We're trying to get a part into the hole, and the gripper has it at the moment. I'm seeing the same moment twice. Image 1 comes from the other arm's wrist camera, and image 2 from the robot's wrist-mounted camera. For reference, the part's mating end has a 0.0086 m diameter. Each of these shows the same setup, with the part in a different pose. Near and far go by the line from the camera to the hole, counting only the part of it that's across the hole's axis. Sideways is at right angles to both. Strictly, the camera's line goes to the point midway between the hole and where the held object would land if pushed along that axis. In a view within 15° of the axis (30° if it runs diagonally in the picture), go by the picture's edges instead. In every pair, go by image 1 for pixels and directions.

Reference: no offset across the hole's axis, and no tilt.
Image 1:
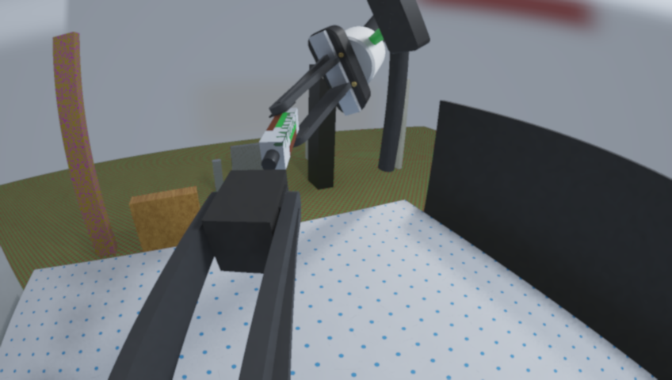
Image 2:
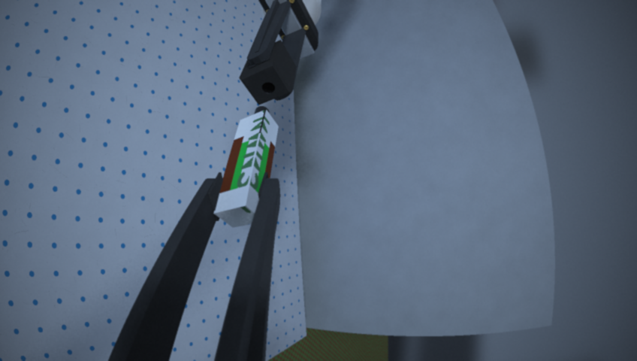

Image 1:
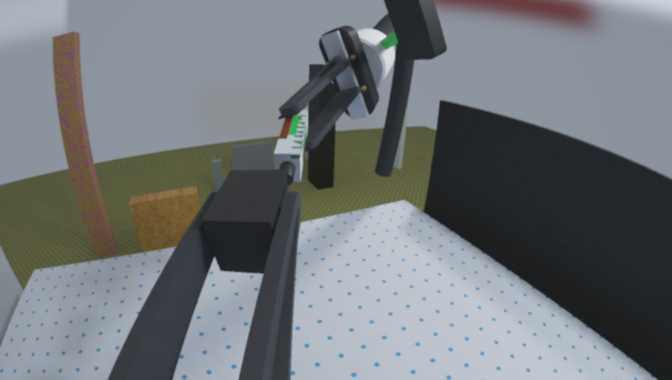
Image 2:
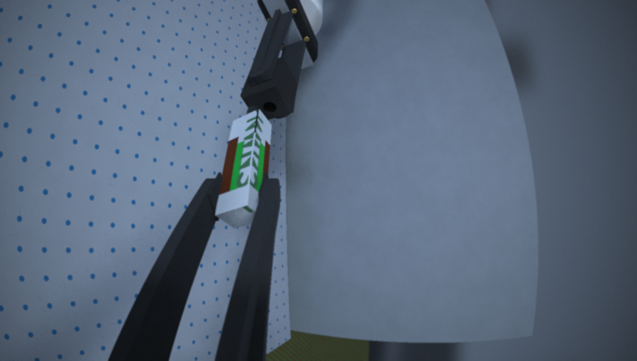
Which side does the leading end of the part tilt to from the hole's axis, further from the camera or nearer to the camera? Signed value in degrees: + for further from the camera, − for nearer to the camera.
+3
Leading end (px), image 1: (285, 179)
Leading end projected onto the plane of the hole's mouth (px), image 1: (280, 196)

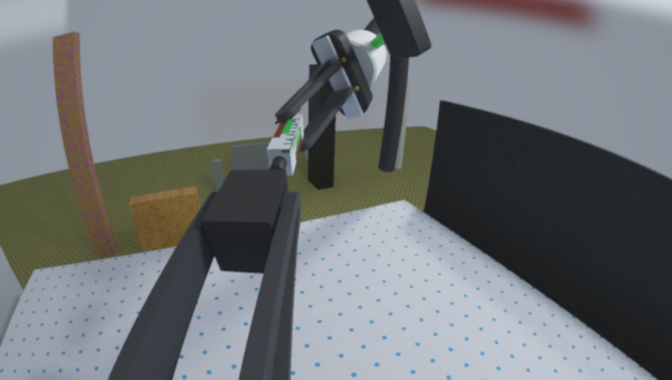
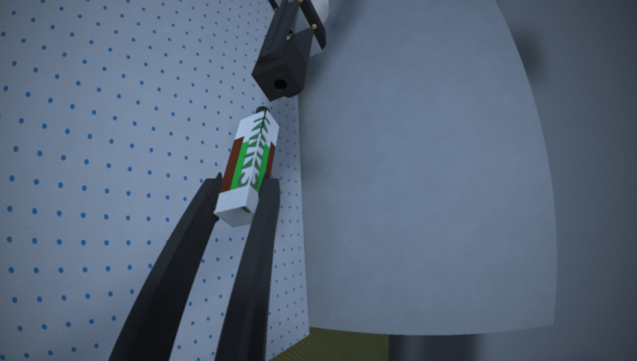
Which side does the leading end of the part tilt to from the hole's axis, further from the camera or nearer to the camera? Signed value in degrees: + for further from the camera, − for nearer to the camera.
0
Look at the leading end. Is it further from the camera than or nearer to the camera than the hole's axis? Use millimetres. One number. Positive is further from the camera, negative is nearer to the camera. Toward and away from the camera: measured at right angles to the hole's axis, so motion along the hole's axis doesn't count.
+4
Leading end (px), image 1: (276, 171)
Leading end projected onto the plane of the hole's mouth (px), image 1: (265, 202)

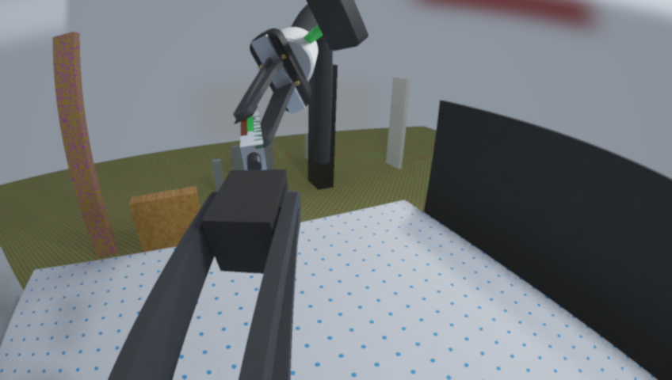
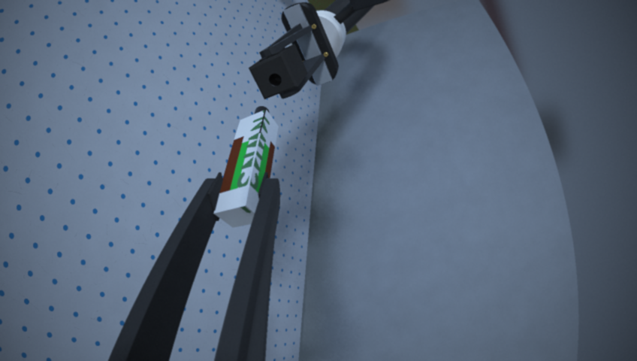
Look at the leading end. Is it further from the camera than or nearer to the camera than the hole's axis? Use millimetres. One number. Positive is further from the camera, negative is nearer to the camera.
+8
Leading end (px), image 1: (254, 167)
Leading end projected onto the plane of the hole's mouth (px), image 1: (239, 198)

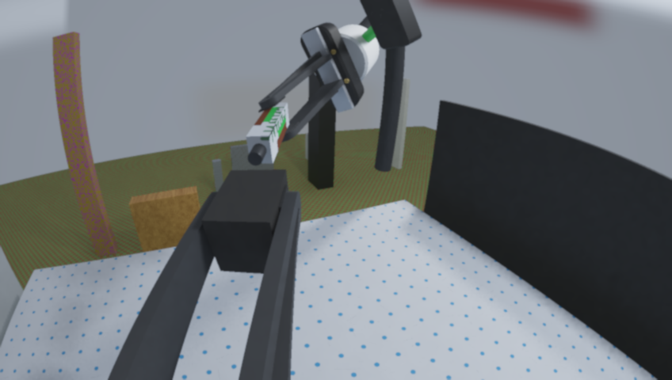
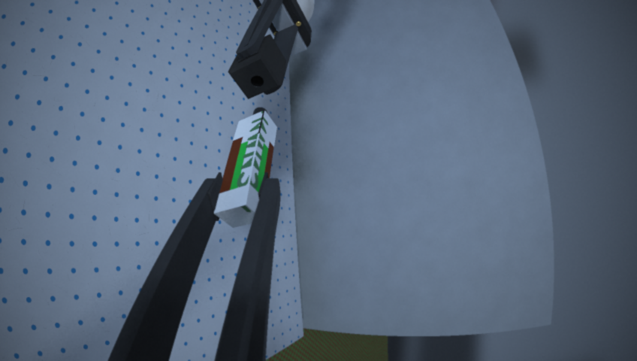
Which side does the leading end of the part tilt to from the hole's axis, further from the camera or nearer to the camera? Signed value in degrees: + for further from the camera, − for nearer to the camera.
+1
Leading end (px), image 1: (254, 159)
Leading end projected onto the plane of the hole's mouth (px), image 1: (241, 185)
